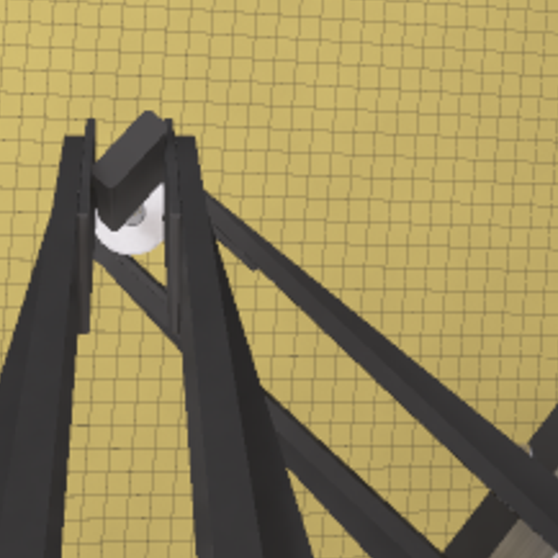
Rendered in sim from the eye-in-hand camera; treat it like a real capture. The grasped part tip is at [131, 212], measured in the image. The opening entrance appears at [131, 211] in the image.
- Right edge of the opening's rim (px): [145, 211]
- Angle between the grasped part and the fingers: 40.0°
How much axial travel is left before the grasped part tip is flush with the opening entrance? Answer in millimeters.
Can't tell exactly from nearly end-on: about 2 to 20 mm. A side view would help.
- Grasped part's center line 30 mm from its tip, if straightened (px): [131, 220]
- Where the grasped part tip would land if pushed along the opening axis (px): [131, 211]
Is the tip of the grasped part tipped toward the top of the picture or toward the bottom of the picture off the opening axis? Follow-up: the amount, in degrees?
Down, 14.1°
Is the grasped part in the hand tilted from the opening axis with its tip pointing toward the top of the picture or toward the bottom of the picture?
Down
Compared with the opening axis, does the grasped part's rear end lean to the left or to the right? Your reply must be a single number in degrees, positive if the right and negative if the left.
-0.3
